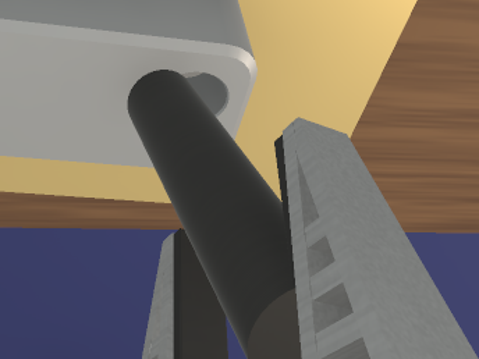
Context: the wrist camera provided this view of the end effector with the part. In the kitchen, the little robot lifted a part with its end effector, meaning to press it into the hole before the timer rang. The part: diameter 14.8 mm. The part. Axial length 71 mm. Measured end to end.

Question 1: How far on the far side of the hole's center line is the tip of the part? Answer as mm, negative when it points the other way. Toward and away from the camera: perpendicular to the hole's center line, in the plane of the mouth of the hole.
-4.4
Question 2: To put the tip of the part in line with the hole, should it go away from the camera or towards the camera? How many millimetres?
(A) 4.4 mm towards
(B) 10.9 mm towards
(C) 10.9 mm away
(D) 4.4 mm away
D
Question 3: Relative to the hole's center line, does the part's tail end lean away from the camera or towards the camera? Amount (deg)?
18 degrees towards
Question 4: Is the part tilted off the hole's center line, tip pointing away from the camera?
Yes
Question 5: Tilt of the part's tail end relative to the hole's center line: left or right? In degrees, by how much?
12 degrees right
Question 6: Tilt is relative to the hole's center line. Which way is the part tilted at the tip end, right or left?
Left
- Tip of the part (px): (161, 101)
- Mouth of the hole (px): (193, 99)
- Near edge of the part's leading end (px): (154, 70)
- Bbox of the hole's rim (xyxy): [160, 73, 226, 123]
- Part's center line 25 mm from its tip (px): (194, 155)
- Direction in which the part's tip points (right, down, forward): [-0.25, -0.28, 0.93]
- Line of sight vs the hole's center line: 43 degrees
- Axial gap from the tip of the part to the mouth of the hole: 4.2 mm
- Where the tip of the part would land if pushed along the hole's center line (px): (159, 88)
